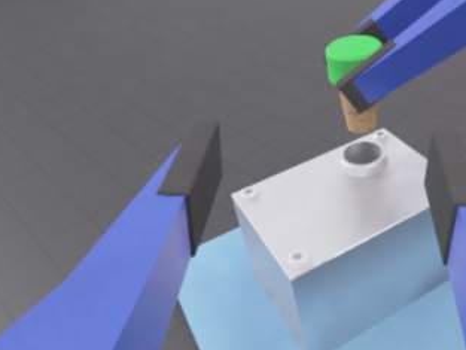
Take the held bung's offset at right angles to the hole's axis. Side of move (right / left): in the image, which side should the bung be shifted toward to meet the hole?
Left
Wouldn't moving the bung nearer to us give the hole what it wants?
Yes
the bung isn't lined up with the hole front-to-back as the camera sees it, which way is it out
back, away from the camera
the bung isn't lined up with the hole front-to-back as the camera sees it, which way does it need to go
forward, toward the camera
